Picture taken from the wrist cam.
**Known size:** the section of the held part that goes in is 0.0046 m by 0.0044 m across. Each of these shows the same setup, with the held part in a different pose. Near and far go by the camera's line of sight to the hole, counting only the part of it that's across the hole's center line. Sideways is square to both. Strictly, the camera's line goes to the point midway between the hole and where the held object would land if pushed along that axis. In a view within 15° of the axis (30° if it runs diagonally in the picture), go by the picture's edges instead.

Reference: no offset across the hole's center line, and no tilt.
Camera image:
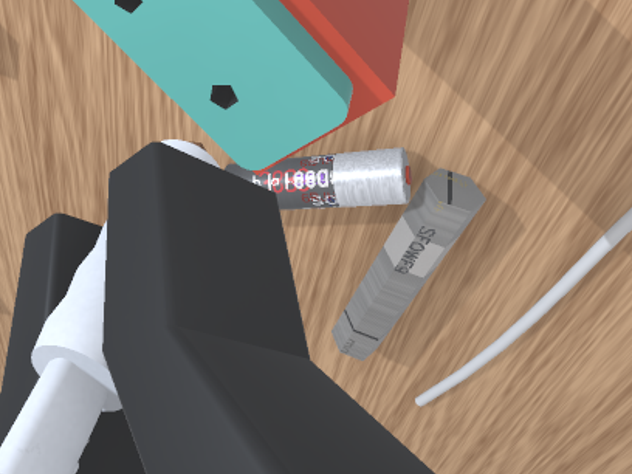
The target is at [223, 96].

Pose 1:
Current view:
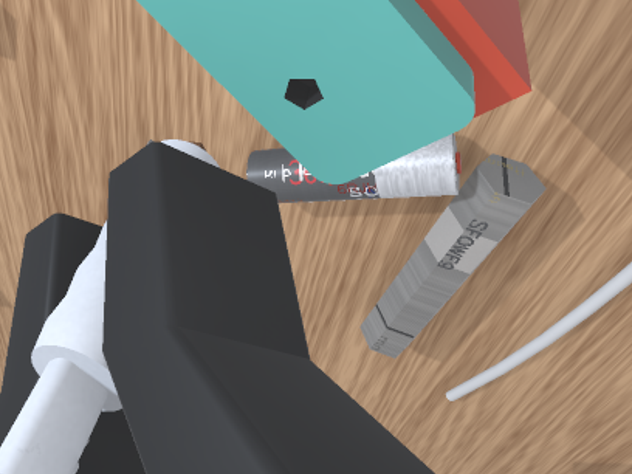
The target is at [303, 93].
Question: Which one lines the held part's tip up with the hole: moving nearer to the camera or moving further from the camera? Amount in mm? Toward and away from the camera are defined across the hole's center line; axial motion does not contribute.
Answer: Nearer, 17.4 mm
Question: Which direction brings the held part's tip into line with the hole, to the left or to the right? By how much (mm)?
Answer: Right, 11.7 mm
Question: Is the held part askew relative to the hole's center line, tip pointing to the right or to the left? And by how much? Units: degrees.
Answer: Right, 2 degrees
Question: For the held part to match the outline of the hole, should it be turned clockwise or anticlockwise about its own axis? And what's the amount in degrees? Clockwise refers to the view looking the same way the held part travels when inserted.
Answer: Clockwise, 1 degree
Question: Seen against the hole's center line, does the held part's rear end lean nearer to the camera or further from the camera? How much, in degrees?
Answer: Nearer, 2 degrees
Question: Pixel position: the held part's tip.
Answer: [195, 151]

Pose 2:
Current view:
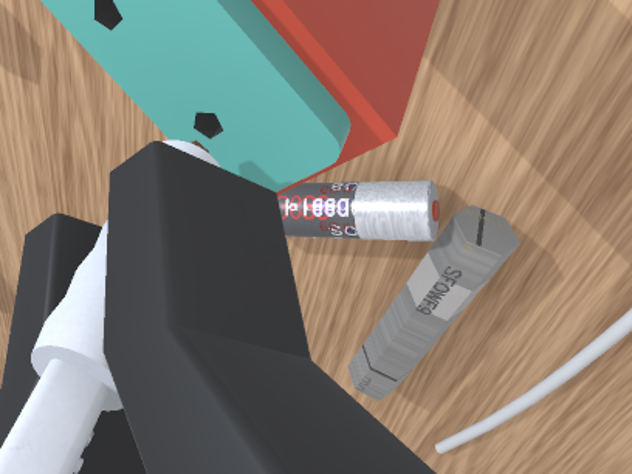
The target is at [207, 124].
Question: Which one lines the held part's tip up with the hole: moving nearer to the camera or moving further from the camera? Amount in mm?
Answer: Nearer, 1.4 mm
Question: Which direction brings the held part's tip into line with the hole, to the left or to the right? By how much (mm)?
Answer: Left, 0.9 mm
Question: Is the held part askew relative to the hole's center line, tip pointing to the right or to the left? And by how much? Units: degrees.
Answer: Left, 5 degrees
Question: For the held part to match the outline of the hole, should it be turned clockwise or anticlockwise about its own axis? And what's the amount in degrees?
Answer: Clockwise, 22 degrees
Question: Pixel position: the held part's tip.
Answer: [195, 151]

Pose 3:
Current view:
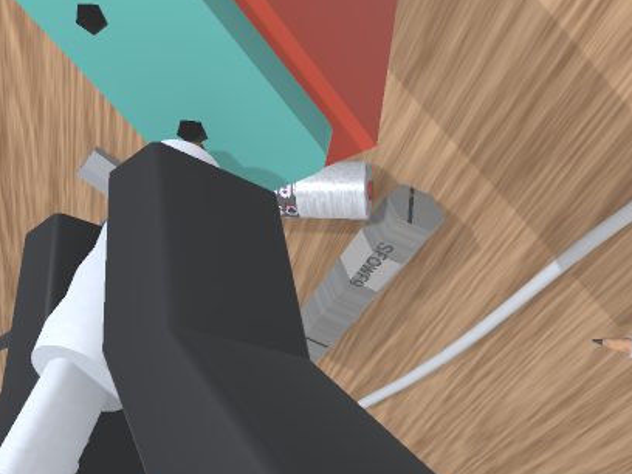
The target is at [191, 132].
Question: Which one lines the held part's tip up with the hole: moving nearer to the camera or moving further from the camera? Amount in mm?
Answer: Nearer, 1.0 mm
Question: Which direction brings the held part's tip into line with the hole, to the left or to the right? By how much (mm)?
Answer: Left, 1.9 mm
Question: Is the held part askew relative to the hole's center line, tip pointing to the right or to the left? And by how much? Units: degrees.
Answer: Right, 1 degree
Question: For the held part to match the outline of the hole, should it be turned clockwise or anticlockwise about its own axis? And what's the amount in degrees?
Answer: Clockwise, 6 degrees
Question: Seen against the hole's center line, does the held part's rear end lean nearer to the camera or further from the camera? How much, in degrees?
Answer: Nearer, 1 degree
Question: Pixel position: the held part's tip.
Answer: [195, 151]

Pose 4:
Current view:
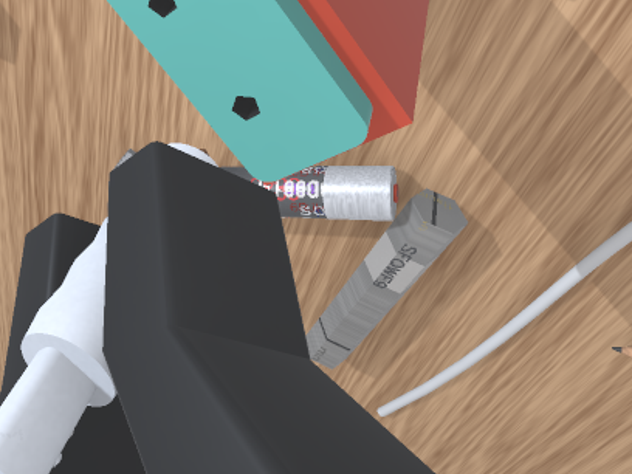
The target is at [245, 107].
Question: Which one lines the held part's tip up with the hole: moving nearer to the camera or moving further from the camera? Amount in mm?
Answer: Further, 0.1 mm
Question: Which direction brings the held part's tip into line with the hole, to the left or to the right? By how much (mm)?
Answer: Right, 3.0 mm
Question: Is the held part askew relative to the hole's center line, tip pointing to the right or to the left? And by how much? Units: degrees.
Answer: Right, 2 degrees
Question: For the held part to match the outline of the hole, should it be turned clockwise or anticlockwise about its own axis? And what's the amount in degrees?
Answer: Clockwise, 6 degrees
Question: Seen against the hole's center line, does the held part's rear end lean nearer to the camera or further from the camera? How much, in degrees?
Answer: Nearer, 1 degree
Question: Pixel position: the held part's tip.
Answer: [199, 158]

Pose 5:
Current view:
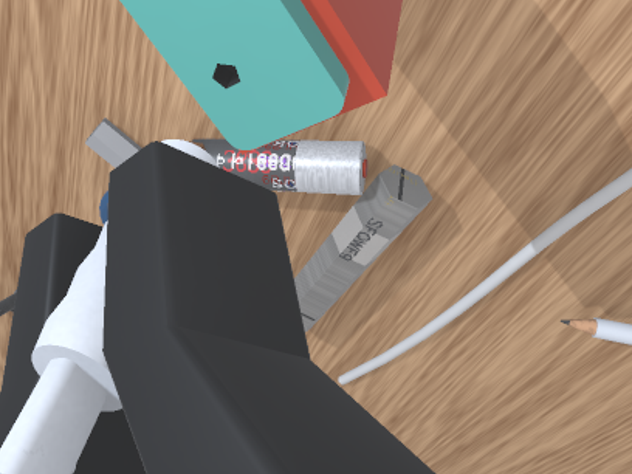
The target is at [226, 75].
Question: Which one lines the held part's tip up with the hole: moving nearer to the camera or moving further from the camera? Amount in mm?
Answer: Nearer, 0.9 mm
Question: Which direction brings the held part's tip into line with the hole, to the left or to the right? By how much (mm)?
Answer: Left, 1.3 mm
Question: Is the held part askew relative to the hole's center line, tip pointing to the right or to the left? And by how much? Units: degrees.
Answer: 0 degrees
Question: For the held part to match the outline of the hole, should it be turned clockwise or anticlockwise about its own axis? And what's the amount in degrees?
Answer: Anticlockwise, 1 degree
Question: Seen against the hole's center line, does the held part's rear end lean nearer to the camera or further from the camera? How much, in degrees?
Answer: 0 degrees
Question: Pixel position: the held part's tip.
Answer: [195, 151]

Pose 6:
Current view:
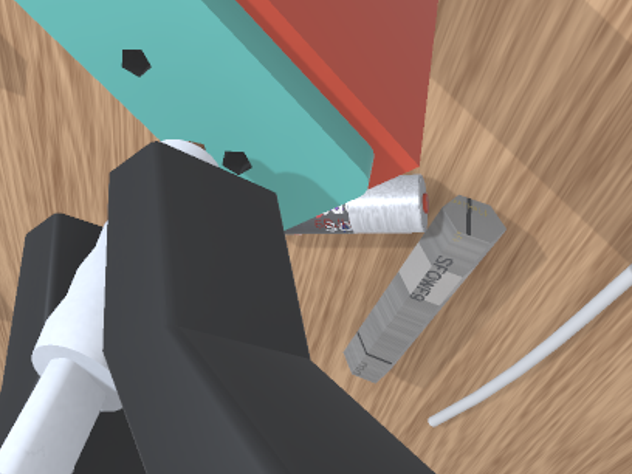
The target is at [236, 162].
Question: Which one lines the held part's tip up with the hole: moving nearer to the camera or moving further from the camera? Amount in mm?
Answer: Further, 3.5 mm
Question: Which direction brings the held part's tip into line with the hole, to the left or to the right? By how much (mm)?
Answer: Right, 6.9 mm
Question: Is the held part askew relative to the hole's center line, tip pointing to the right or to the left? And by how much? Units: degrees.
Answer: Left, 1 degree
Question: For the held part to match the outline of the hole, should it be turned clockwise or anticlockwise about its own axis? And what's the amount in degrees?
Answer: Anticlockwise, 12 degrees
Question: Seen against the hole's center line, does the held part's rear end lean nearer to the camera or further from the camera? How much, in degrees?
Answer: Nearer, 1 degree
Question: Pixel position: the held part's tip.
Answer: [195, 151]

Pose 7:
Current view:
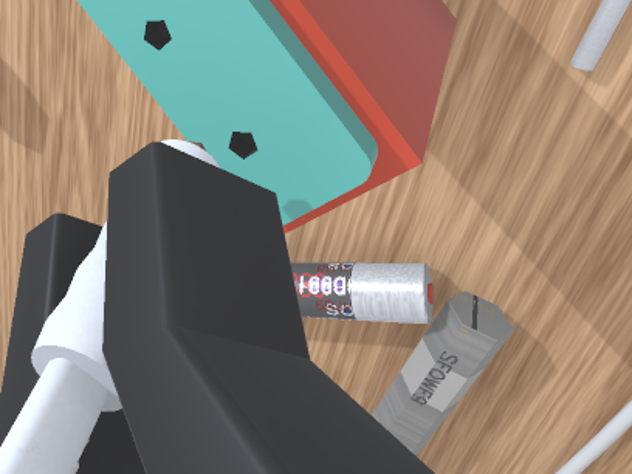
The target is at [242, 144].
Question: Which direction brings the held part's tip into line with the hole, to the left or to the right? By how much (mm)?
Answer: Right, 5.0 mm
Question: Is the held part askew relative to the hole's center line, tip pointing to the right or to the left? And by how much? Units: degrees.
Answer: Left, 11 degrees
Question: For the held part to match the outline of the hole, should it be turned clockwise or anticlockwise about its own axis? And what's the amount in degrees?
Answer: 0 degrees
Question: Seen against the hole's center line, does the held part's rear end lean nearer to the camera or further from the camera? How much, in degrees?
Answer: Further, 7 degrees
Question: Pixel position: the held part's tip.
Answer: [195, 151]
